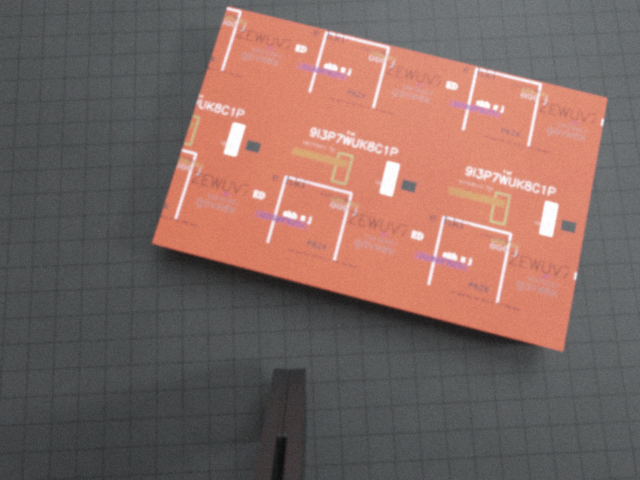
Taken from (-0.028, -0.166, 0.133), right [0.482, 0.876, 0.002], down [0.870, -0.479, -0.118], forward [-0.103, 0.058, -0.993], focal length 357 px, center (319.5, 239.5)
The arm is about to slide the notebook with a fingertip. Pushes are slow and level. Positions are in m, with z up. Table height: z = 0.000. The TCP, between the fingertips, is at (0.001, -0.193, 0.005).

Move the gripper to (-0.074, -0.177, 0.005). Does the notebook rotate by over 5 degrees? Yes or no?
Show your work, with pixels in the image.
The push goes from (290, 397) to (231, 184).
In the image, it goes mostly up.
The center of mass is at (382, 174).
The push's line passes left of the center of mass.
Pushing up, left of the center of mass, turns it clockwise.
Answer: Yes

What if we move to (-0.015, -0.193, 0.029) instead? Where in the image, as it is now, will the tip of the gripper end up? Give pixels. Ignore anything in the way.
(256, 369)

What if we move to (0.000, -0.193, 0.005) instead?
(290, 391)

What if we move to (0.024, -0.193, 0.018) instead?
(322, 477)

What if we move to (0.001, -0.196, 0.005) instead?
(284, 398)
